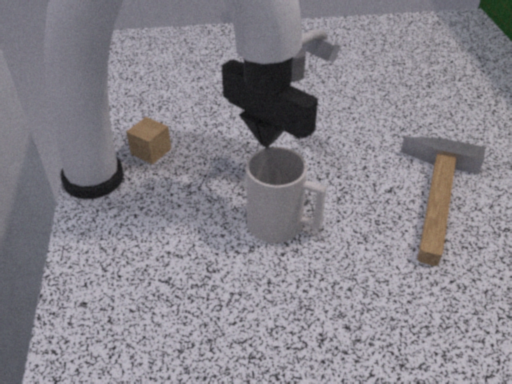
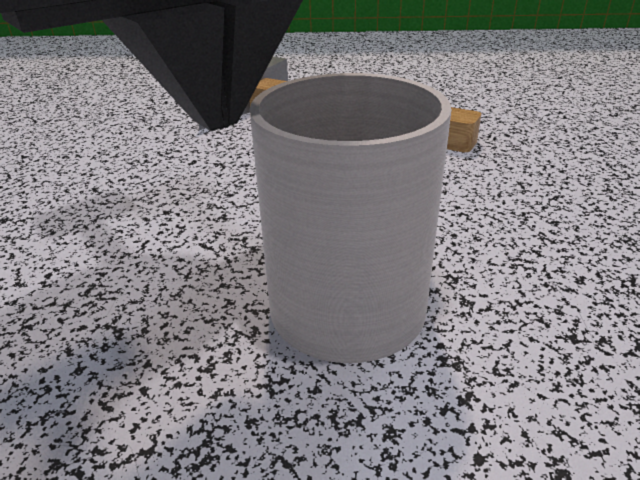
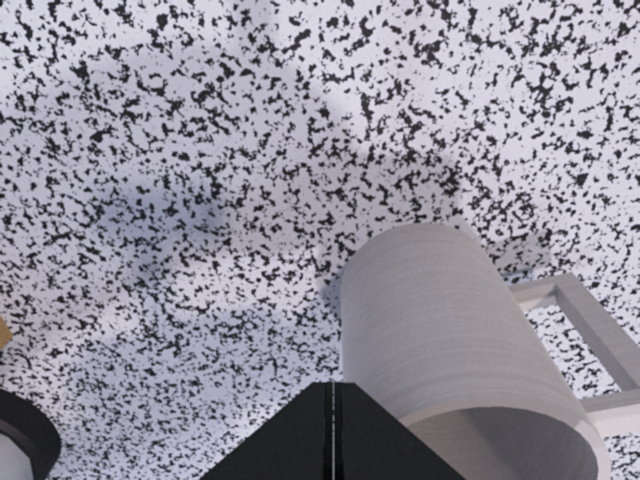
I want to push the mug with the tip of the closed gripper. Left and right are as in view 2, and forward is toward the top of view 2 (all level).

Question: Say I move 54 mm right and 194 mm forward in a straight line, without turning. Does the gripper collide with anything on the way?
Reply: Yes.
